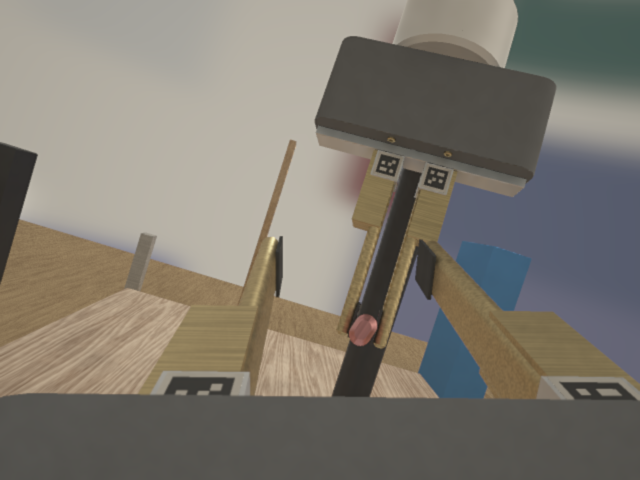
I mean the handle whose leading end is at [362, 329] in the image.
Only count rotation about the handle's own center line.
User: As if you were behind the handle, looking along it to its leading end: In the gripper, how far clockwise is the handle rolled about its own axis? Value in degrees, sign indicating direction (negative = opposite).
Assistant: -16.8

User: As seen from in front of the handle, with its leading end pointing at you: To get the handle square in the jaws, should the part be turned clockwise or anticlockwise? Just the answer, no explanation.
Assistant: anticlockwise
